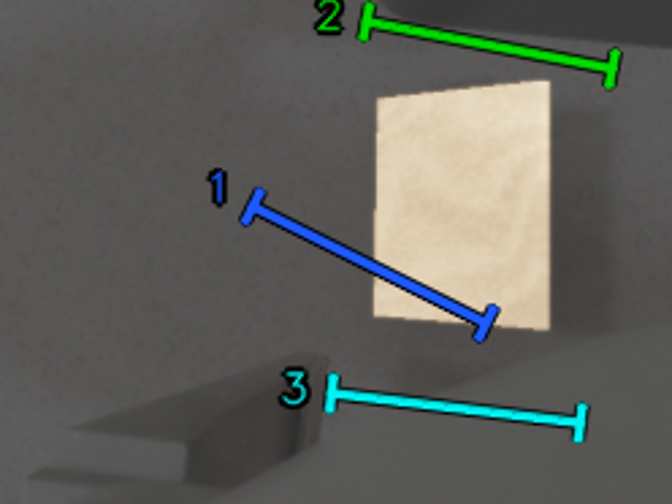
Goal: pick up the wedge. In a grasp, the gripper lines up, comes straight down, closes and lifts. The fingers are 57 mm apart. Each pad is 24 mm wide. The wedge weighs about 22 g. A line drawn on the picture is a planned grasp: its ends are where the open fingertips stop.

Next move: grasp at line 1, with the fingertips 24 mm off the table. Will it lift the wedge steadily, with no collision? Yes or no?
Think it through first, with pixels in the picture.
Open fingertips: [252, 206] and [486, 323]
Way in: a finger hits the wedge at [539, 288].
Answer: No
